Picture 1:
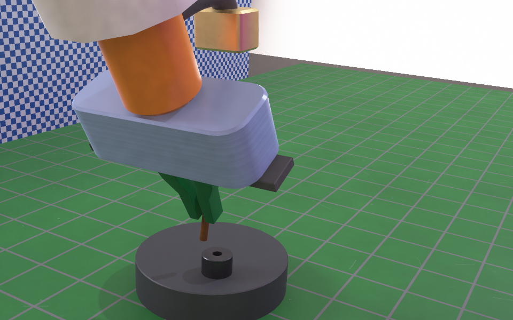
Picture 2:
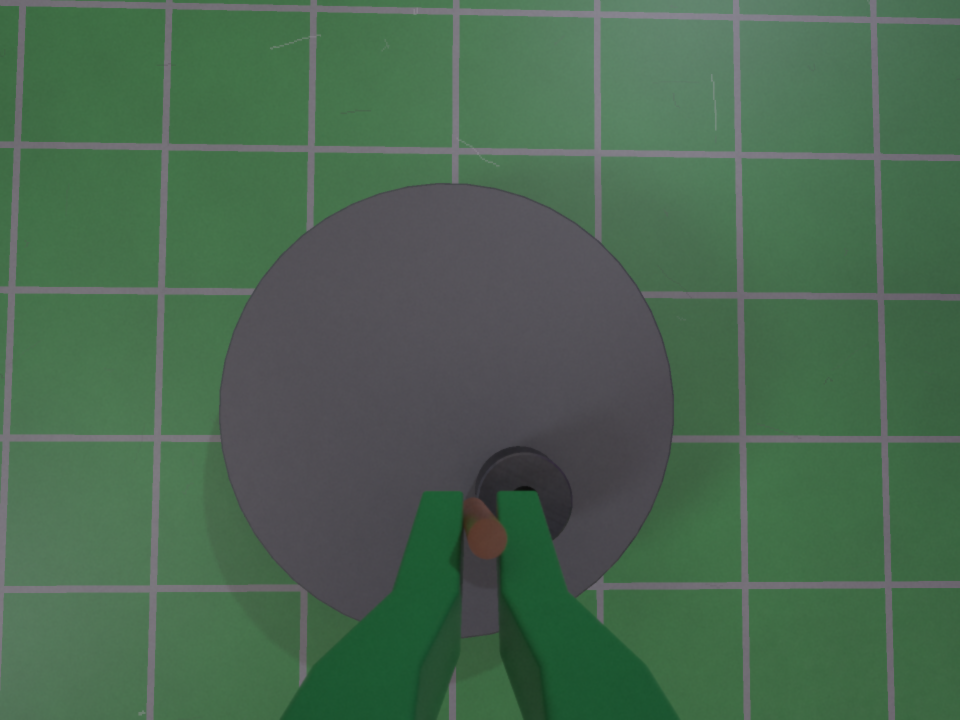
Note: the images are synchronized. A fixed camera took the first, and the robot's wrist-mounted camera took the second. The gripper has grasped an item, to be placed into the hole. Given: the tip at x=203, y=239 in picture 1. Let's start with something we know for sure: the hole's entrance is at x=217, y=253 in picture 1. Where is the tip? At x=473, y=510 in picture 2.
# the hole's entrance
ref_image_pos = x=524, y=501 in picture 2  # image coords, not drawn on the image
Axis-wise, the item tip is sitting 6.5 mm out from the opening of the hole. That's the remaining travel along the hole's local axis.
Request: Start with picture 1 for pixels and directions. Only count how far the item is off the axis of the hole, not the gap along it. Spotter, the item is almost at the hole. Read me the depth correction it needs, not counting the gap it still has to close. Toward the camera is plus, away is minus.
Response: +5 mm

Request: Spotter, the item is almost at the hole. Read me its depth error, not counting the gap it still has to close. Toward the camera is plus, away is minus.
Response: -5 mm

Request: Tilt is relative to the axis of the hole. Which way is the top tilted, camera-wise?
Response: Away from the camera.

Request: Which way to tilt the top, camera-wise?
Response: Toward the camera.
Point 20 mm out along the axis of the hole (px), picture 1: x=218, y=223
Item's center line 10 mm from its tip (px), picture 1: x=205, y=224
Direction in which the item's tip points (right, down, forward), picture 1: [-0.13, 0.96, 0.24]
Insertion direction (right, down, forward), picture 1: [-0.05, 0.95, 0.32]
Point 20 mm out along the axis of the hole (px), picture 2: x=537, y=525
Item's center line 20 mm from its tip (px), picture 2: x=479, y=522
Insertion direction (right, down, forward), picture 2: [-0.03, 0.04, 1.00]
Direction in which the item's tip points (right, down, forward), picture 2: [-0.06, 0.16, 0.99]
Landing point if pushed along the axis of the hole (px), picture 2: x=472, y=503
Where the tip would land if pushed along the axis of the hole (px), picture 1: x=203, y=249
